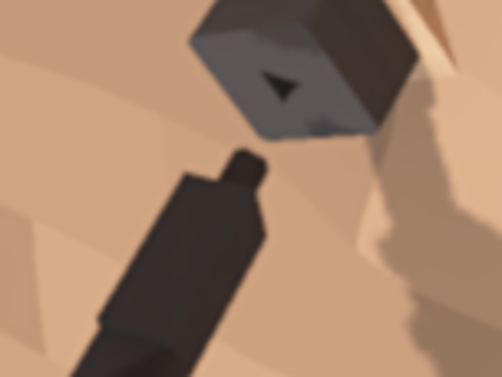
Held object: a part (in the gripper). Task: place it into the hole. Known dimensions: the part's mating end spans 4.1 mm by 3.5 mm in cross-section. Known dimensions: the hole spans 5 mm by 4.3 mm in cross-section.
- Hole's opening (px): x=281, y=85
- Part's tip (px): x=253, y=156
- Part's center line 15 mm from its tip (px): x=187, y=271
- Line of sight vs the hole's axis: 56°
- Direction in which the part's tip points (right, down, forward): [0.48, -0.69, 0.54]
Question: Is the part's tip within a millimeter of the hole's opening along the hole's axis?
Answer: No
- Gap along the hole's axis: 11 mm
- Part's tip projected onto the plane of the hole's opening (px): x=303, y=75
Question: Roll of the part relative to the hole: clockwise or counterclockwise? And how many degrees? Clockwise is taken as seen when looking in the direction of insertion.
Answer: Can't tell exactly from this view: somewhere between 39° clockwise and 3° clockwise. I'd look again from closer, or from another side.
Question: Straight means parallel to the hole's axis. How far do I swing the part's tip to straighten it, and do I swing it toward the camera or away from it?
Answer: 4°, toward the camera
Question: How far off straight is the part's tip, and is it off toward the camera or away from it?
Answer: 4°, away from the camera
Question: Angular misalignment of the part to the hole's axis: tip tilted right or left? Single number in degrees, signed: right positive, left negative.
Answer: -2
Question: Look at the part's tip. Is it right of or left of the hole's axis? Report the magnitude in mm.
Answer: Right, 1 mm
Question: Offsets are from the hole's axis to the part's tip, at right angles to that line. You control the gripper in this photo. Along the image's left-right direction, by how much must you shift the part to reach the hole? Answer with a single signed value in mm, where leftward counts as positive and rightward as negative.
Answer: +1 mm
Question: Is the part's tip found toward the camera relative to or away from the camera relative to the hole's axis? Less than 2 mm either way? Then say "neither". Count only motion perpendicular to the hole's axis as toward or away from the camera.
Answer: Toward
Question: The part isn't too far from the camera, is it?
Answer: No, it isn't.
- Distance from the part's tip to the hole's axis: 4 mm
